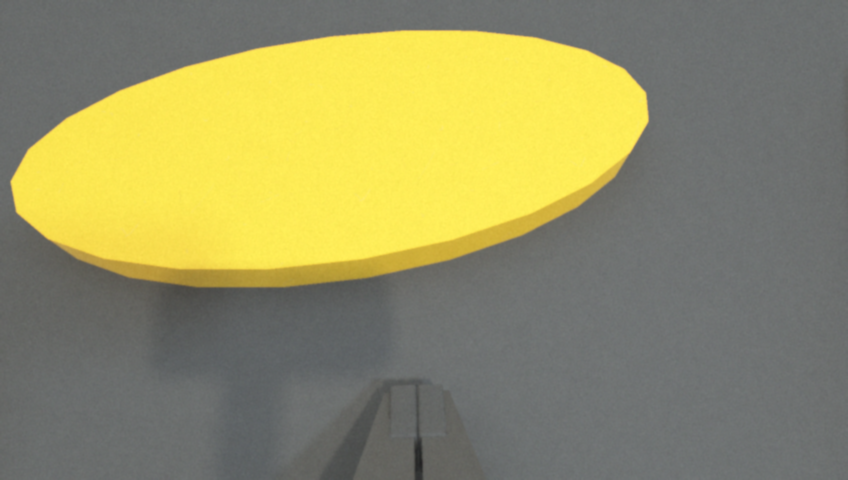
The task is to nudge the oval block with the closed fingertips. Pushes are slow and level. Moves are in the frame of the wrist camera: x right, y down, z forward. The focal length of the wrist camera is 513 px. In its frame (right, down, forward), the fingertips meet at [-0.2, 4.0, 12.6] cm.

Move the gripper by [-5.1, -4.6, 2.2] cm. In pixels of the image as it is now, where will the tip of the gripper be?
[243, 218]

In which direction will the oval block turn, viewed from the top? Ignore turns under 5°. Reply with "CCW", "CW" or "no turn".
CW
